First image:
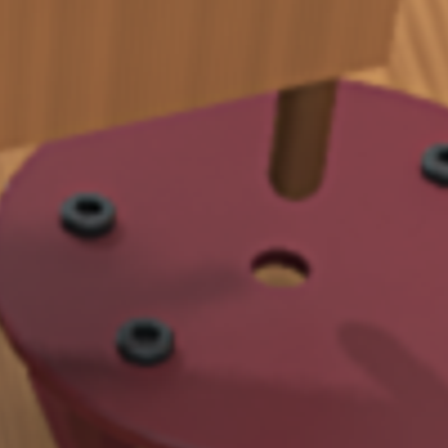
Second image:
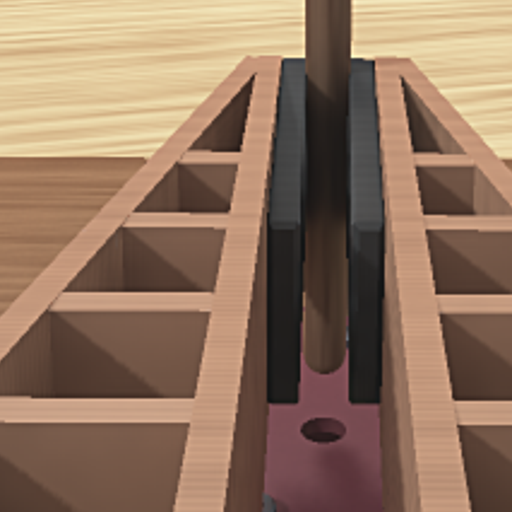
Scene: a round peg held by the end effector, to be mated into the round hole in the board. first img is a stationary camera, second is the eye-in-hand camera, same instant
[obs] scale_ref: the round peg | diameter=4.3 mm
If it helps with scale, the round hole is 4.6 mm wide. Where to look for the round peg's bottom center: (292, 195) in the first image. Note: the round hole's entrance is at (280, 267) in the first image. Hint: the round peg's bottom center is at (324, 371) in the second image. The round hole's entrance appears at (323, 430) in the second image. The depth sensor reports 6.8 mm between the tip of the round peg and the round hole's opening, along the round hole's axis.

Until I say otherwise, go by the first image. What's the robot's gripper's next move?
It's lined up and straight, so guide it straight in.
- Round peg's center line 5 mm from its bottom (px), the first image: (300, 139)
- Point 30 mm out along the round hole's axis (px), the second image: (326, 157)
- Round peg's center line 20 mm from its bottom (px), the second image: (326, 188)
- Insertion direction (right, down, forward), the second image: [-0.02, 0.93, 0.35]
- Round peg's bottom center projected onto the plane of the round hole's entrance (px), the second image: (323, 429)
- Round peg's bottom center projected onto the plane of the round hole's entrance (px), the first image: (282, 268)

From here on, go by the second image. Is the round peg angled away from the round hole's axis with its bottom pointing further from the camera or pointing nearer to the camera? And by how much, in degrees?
0°

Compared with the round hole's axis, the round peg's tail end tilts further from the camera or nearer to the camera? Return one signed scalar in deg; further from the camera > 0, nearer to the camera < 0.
0
